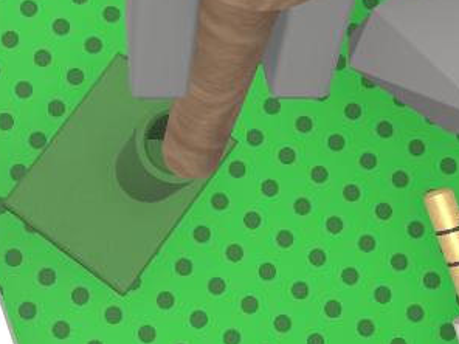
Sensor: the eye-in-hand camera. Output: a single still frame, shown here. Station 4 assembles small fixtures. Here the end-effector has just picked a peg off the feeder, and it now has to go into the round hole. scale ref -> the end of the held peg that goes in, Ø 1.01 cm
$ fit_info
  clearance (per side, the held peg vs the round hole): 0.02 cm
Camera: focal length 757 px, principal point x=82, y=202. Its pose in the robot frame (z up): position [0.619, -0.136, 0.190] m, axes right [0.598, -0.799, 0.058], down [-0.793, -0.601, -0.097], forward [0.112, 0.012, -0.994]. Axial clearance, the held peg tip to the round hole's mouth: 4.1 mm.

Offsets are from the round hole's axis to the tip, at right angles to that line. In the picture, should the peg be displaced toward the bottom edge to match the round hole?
No
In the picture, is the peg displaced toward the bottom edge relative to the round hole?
Yes
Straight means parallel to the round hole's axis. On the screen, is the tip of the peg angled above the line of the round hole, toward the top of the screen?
No
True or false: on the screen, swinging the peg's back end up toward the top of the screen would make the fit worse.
True
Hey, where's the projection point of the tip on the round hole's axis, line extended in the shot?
x=181, y=137
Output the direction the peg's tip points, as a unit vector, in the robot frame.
[-0.19, -0.21, -0.96]
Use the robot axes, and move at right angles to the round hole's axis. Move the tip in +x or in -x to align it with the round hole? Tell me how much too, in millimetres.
+x, 1.0 mm
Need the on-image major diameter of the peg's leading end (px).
60 px
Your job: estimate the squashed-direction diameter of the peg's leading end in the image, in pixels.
53 px
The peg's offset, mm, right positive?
1.6 mm
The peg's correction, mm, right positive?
-1.6 mm
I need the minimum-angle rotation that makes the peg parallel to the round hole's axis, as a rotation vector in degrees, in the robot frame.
[12, -11, 0]
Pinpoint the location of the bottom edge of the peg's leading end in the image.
x=193, y=179
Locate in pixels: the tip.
x=191, y=152
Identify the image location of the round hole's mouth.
x=177, y=141
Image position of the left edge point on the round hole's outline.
x=147, y=141
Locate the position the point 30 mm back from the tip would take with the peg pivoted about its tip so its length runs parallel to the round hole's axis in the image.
x=238, y=114
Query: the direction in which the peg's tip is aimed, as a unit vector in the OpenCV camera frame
[0.00, 0.37, 0.93]
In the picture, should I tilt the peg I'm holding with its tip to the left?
Yes
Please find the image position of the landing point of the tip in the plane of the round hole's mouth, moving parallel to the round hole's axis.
x=186, y=155
